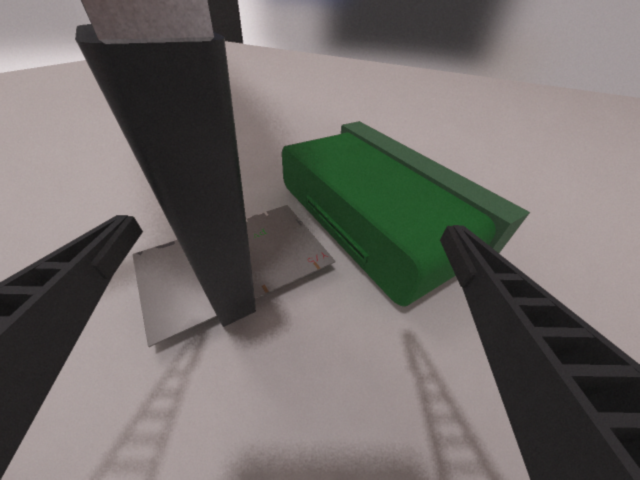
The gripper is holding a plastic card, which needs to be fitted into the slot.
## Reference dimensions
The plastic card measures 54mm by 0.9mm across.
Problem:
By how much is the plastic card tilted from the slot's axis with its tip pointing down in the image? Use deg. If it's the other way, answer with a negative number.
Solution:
0
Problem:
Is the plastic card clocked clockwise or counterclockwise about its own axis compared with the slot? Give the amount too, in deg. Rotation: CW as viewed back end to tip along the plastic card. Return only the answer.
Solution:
clockwise, 1°
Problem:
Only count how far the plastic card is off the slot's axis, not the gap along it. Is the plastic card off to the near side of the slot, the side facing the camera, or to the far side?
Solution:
far
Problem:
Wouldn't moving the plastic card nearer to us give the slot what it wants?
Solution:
Yes
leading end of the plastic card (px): (309, 230)
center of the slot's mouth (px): (332, 226)
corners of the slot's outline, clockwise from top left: (307, 199), (362, 256), (362, 258), (307, 202)
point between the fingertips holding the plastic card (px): (219, 272)
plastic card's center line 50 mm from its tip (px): (221, 263)
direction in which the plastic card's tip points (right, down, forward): [0.85, -0.34, 0.41]
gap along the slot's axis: 10 mm
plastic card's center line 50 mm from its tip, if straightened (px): (221, 263)
